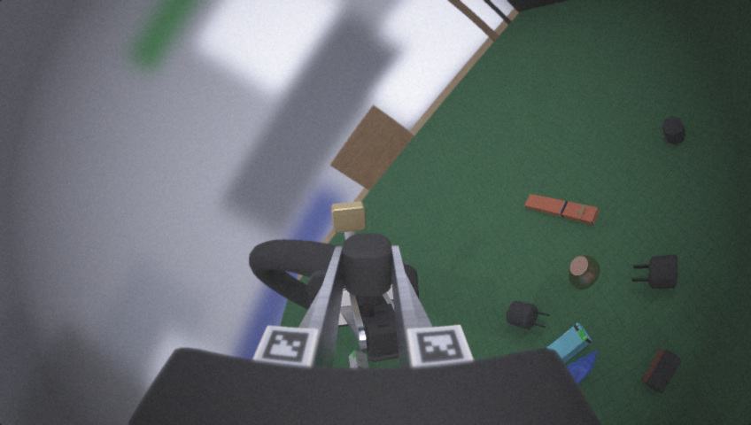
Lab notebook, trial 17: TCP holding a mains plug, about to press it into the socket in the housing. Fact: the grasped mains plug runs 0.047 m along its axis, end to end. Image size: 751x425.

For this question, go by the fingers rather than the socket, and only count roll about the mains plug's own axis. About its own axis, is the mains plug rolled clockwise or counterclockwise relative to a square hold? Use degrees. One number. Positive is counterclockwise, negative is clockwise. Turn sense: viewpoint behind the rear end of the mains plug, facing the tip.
0
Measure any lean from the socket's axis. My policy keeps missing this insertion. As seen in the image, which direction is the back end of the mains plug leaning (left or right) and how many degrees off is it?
Right, 2 degrees
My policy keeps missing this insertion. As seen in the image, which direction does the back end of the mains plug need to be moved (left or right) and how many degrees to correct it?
Left, 2 degrees
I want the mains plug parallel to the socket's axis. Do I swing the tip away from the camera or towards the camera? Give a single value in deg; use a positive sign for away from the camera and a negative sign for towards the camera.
1
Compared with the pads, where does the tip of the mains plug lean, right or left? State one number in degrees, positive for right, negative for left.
0
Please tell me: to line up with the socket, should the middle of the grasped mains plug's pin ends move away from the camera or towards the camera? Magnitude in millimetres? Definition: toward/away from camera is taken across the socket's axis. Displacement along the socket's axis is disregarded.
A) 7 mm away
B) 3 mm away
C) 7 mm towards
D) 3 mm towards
C
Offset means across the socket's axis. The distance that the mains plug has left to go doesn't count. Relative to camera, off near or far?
Far
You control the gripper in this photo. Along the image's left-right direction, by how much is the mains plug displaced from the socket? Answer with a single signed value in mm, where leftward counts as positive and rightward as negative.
+7 mm
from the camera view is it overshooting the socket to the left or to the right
to the left
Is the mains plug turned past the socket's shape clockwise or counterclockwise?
clockwise
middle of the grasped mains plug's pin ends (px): (369, 309)
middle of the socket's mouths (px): (381, 318)
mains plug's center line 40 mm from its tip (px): (367, 253)
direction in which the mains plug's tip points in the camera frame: [0.01, 0.94, 0.34]
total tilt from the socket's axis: 2 deg
